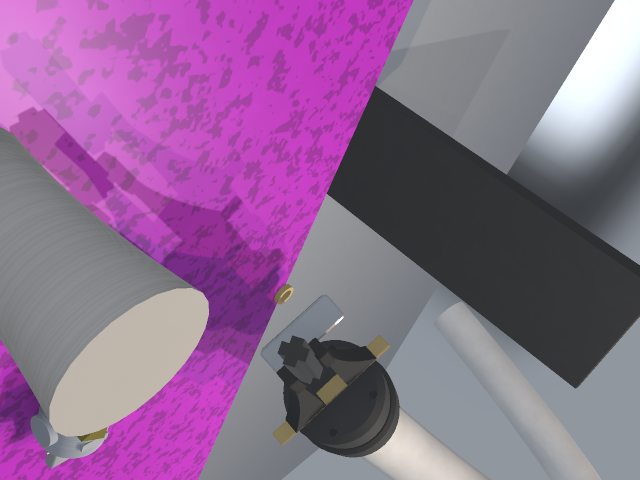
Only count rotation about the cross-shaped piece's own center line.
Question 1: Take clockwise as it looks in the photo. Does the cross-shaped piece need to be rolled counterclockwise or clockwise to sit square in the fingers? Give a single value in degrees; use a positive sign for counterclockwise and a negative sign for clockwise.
-31
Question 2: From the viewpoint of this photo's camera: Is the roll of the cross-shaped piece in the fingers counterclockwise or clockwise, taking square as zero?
Counterclockwise
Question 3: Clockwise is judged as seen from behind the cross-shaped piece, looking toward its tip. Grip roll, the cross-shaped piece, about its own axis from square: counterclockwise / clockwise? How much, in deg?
Clockwise, 31°
